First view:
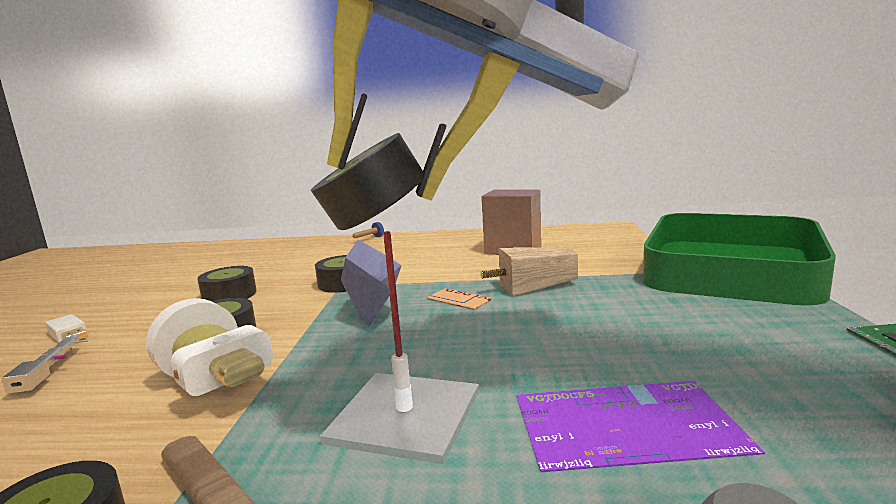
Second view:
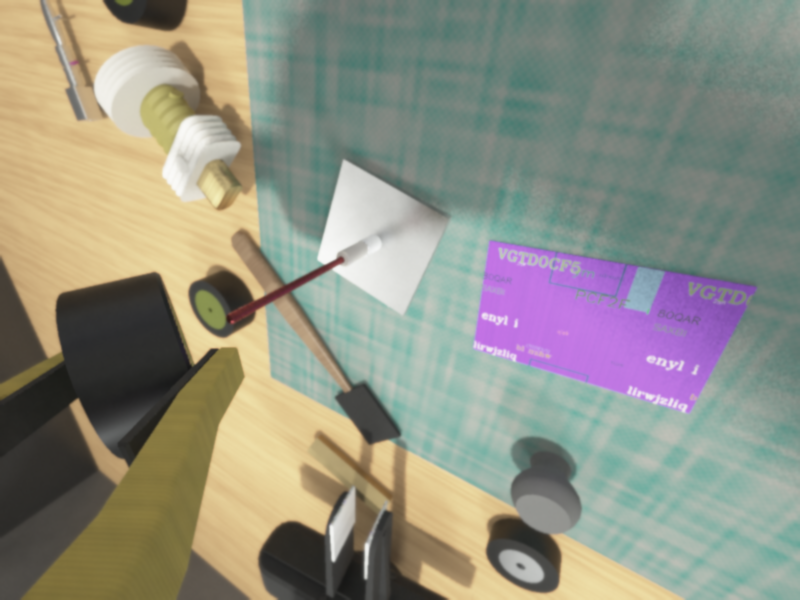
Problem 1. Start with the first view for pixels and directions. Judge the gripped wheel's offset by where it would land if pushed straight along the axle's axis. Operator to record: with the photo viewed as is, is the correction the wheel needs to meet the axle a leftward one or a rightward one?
Rightward
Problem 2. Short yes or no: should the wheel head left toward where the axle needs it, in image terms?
No
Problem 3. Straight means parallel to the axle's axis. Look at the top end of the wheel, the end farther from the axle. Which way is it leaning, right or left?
Left
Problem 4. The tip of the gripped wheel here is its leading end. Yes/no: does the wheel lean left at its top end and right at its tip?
yes
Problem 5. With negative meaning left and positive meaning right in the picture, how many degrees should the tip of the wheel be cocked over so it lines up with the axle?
-27°
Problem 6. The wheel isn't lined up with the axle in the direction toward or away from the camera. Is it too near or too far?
Too near
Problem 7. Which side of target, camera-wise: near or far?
Near.
